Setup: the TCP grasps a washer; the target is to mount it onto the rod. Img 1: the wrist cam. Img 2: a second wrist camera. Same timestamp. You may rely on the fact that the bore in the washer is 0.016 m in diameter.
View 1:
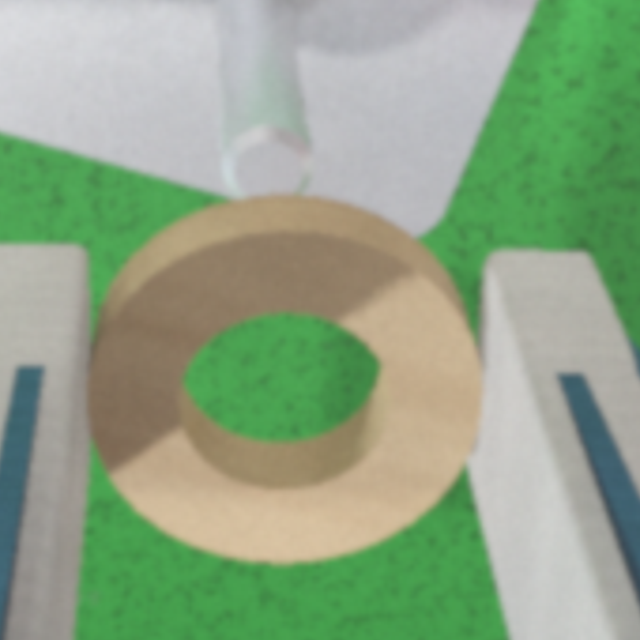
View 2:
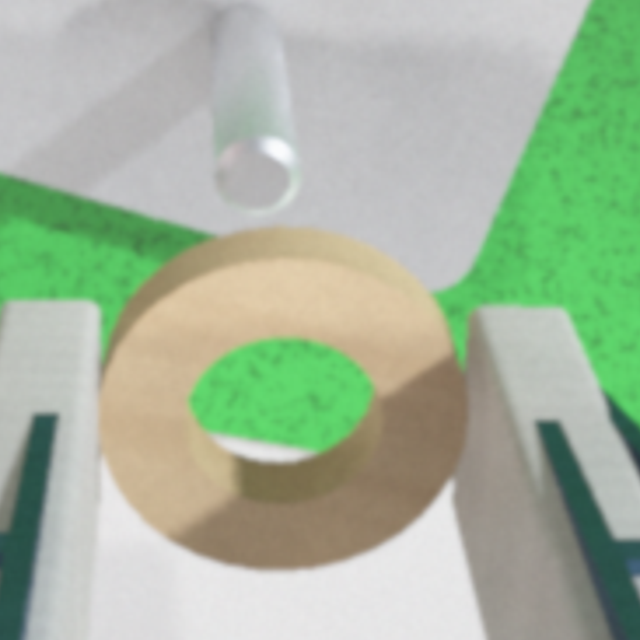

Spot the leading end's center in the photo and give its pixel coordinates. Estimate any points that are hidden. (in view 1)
[281, 358]
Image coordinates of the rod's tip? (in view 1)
[268, 172]
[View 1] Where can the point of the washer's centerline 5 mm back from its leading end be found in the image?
[284, 399]
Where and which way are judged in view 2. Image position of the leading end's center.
[279, 381]
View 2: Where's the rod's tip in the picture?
[257, 181]
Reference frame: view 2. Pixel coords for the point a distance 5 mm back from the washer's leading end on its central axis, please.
[282, 418]
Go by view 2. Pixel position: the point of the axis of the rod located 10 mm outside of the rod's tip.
[261, 228]
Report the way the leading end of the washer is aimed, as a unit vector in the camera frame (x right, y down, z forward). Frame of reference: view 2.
[-0.01, -0.33, 0.95]
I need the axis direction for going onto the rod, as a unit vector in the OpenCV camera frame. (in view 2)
[-0.01, -0.33, 0.95]
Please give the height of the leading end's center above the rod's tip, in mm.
32.5
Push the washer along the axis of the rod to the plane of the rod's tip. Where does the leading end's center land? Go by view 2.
[262, 197]
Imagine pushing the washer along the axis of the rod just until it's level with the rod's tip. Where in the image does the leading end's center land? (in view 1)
[263, 155]
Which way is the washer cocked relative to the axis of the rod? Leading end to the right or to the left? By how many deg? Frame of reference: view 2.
0 deg
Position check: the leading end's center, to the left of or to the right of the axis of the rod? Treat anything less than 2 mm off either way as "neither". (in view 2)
neither
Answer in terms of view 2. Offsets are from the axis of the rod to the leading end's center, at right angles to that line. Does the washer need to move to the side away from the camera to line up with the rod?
No
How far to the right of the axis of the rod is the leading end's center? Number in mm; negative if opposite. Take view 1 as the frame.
-0.3
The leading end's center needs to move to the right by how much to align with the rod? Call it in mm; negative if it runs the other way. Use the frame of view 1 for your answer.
0.3
